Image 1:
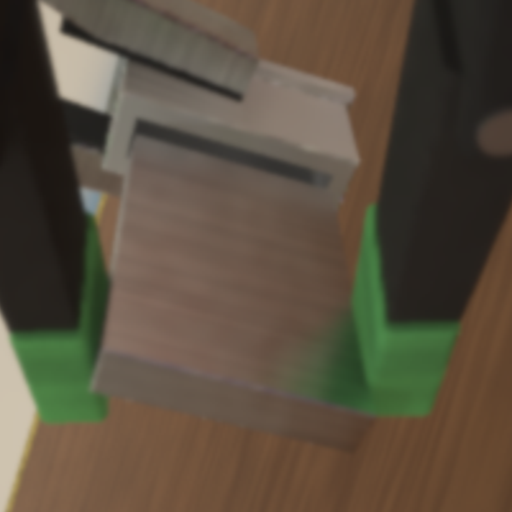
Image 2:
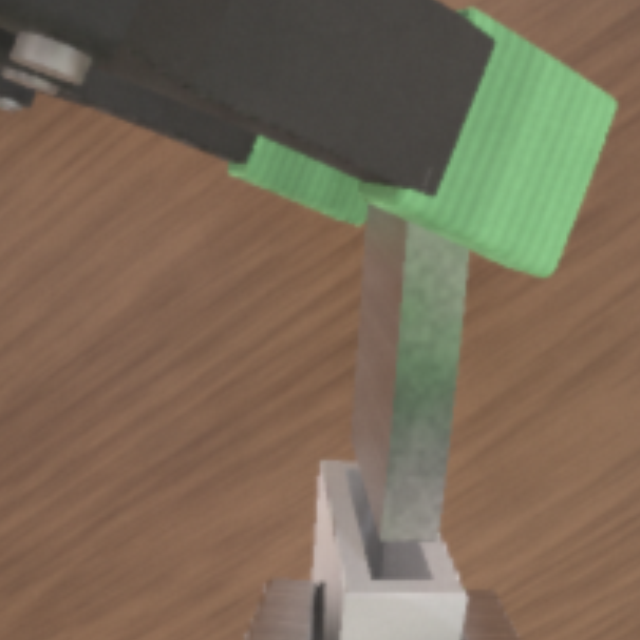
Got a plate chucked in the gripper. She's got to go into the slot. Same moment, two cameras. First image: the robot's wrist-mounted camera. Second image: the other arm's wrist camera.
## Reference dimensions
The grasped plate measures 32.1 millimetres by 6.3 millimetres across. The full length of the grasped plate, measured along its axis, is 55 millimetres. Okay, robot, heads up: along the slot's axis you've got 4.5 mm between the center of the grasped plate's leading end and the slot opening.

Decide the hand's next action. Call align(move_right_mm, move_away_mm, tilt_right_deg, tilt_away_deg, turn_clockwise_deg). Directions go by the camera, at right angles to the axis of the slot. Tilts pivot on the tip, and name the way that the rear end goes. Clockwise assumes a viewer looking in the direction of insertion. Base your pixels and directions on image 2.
align(-0.2, 0.0, 0, 0, 0)
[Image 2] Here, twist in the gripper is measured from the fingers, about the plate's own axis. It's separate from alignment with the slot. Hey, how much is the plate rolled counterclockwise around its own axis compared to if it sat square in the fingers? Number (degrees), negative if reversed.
-19
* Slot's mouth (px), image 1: (230, 166)
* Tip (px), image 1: (229, 180)
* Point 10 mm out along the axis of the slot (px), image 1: (230, 196)
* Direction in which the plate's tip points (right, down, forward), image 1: [0.01, -0.66, 0.75]
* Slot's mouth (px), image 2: (383, 517)
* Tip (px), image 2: (388, 484)
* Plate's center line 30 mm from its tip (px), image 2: (408, 244)
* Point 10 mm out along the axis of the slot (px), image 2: (390, 443)
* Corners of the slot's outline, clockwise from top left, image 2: (344, 468), (391, 469), (433, 580), (371, 579)
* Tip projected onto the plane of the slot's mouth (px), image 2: (385, 517)
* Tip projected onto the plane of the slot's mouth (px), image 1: (229, 167)
